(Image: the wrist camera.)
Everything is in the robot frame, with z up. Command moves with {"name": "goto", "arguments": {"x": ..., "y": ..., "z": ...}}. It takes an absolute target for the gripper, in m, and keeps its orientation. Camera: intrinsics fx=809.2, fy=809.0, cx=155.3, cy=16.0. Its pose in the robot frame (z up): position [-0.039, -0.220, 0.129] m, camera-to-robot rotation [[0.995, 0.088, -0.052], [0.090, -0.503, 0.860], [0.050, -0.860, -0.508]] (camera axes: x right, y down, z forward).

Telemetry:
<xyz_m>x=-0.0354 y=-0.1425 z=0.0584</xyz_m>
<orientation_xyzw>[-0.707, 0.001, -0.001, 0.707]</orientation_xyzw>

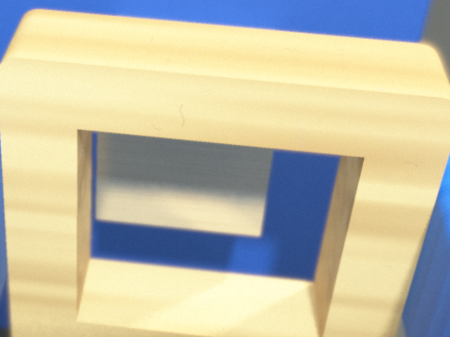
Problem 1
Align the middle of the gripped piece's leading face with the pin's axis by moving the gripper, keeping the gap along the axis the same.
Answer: {"name": "goto", "arguments": {"x": -0.0393, "y": -0.1425, "z": 0.0602}}

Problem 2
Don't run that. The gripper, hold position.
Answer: {"name": "goto", "arguments": {"x": -0.0354, "y": -0.1425, "z": 0.0584}}
